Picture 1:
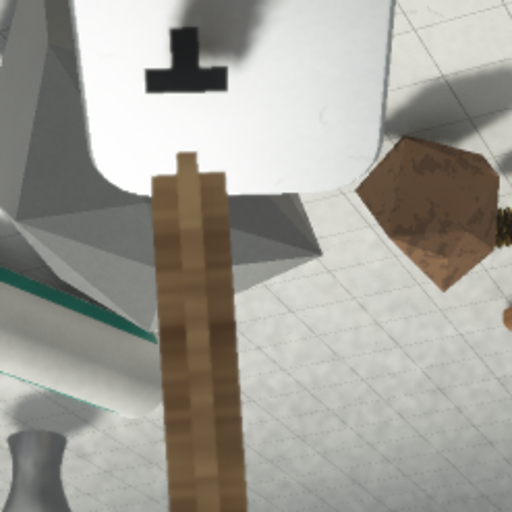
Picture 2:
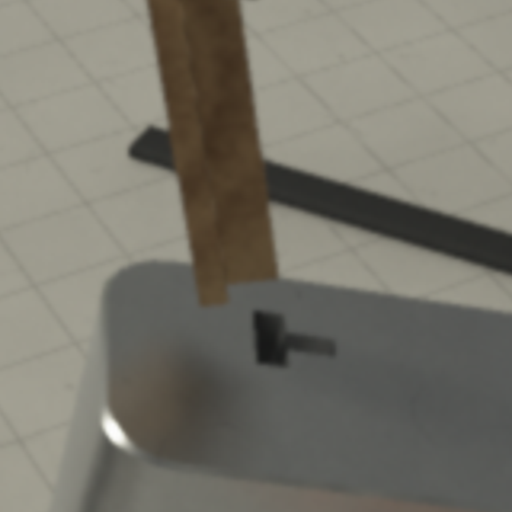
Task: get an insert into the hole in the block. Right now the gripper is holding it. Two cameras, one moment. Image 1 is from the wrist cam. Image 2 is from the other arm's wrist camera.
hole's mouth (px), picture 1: (185, 61)
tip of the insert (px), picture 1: (187, 168)
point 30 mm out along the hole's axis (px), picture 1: (186, 297)
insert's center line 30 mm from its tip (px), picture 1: (205, 453)
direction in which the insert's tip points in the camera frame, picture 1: [-0.06, -0.99, 0.13]
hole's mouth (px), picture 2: (295, 342)
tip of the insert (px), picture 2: (238, 276)
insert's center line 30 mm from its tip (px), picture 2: (198, 25)
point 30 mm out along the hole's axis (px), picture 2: (371, 98)
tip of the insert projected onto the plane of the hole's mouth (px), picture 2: (222, 331)
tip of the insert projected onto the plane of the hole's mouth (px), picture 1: (187, 116)

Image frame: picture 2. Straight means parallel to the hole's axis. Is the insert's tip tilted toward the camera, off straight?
No.

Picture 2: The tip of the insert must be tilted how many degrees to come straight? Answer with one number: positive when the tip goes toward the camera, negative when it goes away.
+7°

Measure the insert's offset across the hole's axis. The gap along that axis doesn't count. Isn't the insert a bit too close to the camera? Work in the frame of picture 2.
Yes

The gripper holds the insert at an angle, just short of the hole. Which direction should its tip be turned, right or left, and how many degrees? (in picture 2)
Left, 19 degrees

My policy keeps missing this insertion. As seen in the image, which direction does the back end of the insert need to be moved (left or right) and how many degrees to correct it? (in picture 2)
Right, 19 degrees

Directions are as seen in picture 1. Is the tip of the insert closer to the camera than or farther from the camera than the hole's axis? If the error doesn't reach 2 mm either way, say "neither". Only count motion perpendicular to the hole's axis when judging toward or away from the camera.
farther

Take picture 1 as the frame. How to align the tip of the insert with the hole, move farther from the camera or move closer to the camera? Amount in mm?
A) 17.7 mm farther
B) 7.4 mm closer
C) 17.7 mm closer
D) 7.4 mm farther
B
